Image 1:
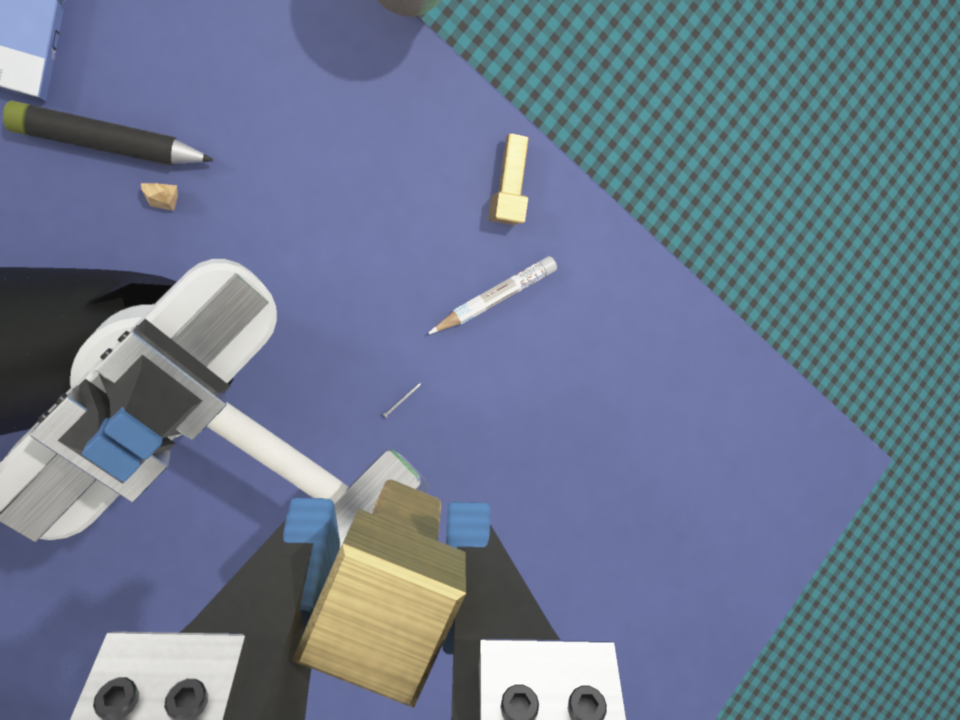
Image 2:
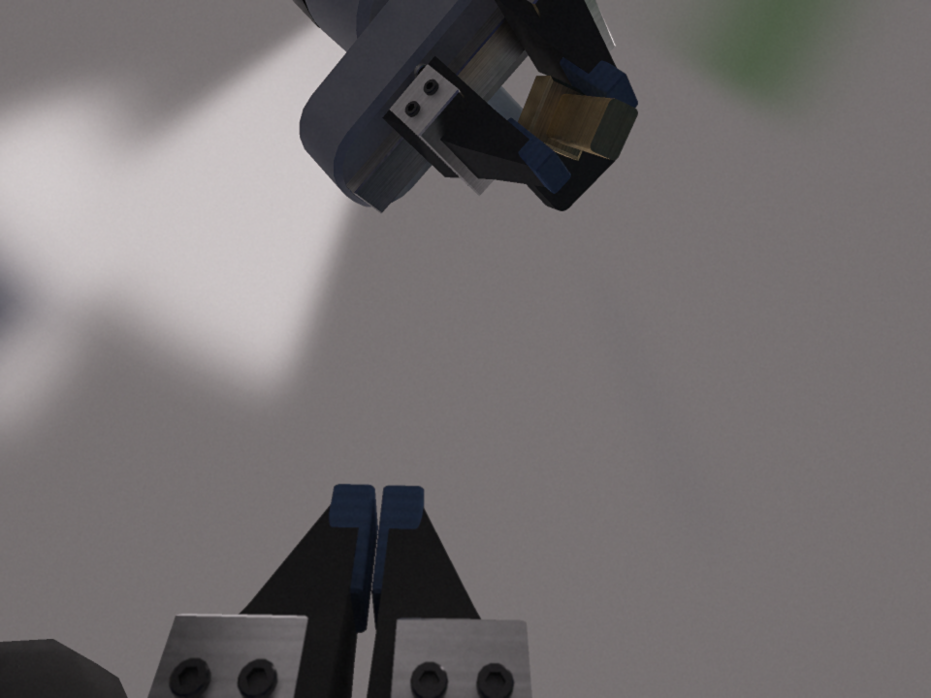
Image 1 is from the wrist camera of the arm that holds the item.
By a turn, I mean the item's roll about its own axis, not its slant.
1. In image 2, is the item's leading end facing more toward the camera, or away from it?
toward

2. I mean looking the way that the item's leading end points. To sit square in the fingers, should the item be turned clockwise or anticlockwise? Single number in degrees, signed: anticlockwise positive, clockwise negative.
+22

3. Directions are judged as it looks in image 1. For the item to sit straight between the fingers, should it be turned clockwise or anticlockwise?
anticlockwise

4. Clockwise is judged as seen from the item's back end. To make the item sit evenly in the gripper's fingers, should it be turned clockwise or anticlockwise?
anticlockwise

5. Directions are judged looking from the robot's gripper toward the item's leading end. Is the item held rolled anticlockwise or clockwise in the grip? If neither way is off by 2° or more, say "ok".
clockwise
